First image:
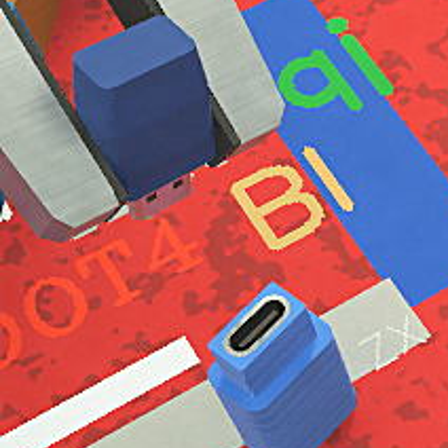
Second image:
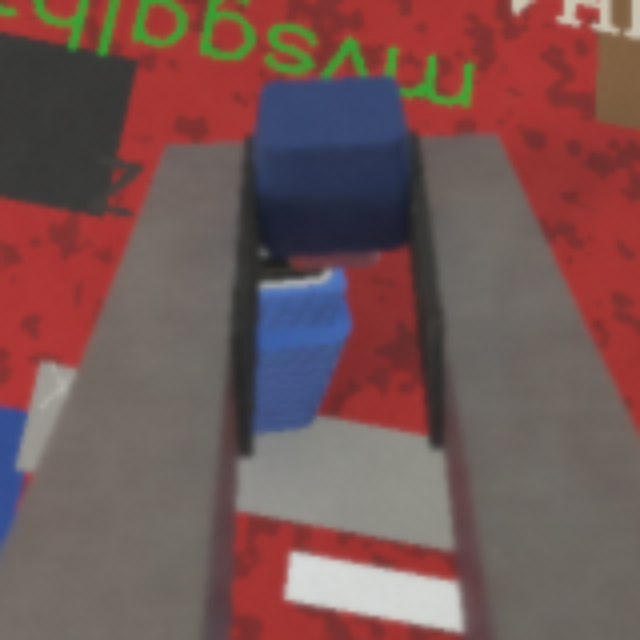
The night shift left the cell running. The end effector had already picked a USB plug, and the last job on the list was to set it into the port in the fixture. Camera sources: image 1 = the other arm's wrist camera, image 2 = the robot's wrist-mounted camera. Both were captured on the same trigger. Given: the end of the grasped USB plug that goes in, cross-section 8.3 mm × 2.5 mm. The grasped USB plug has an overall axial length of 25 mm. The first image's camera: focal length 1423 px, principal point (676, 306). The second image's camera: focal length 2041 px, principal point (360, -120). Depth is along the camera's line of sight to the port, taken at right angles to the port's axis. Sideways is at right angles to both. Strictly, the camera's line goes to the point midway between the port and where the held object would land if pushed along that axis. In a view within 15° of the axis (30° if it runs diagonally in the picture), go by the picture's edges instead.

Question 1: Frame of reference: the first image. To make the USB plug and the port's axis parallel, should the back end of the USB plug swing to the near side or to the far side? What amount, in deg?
3 deg to the near side

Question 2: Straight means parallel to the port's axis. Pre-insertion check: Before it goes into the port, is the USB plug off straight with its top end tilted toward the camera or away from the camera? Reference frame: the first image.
Its top end is tilted 3° away from the camera.

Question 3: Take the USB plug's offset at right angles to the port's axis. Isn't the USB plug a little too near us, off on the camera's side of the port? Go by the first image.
No

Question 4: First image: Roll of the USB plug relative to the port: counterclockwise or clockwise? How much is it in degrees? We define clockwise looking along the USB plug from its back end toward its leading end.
8 deg clockwise

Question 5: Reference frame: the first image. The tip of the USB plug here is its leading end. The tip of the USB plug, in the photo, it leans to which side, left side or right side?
left

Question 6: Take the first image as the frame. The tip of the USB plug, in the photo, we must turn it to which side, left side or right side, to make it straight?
right

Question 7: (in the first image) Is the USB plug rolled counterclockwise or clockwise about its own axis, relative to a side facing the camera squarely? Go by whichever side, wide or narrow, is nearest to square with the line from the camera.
counterclockwise

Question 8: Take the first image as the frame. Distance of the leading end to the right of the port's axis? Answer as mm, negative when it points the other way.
-3.8

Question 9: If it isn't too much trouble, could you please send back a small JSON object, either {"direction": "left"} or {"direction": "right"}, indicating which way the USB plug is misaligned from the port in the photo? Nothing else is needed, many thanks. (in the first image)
{"direction": "left"}
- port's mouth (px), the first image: (257, 325)
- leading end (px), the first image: (161, 202)
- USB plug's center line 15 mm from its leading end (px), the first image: (146, 115)
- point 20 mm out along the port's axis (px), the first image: (219, 245)
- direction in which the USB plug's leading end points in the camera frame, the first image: [-0.16, 0.60, 0.78]
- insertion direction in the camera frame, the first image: [-0.03, 0.49, 0.87]
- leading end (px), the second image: (335, 258)
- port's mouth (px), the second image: (284, 266)
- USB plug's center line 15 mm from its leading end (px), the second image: (332, 173)
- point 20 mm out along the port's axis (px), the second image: (317, 164)
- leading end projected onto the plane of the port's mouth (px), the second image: (299, 355)
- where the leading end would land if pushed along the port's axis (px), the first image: (204, 285)

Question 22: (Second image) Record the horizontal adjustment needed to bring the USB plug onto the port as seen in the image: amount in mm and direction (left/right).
4.5 mm left

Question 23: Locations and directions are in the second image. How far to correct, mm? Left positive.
4.5 mm

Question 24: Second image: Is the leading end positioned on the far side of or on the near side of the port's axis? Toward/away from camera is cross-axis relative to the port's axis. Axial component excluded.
near side

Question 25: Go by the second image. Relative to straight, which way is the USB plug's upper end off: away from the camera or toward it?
Its upper end is off toward the camera.

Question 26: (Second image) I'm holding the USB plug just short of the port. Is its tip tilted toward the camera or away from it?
Away from the camera.
